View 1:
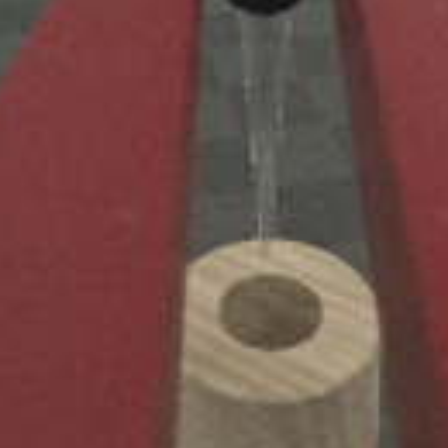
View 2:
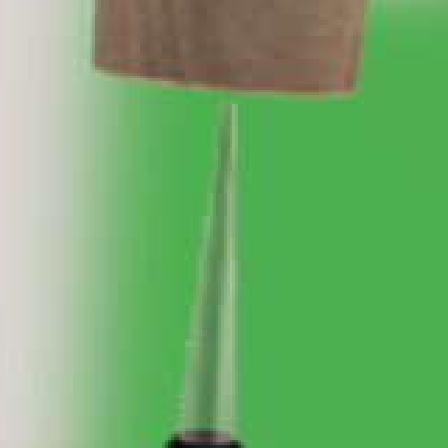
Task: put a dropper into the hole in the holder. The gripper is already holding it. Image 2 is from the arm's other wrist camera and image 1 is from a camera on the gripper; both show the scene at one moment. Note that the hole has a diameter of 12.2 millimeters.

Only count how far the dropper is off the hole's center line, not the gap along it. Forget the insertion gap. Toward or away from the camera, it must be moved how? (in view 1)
Toward the camera
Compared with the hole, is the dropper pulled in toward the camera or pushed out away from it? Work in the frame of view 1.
Pushed out
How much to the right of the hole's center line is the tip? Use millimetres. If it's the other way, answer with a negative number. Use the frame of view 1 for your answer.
-0.6
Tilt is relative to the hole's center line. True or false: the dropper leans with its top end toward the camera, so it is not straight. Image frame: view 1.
True
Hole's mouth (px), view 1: [270, 310]
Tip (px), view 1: [265, 252]
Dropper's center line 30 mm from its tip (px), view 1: [264, 41]
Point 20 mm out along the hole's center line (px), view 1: [271, 153]
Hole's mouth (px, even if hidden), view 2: [225, 80]
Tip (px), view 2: [228, 100]
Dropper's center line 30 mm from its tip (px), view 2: [208, 388]
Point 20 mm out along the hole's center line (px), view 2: [209, 281]
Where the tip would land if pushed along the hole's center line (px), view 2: [230, 75]
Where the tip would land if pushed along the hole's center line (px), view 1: [265, 270]
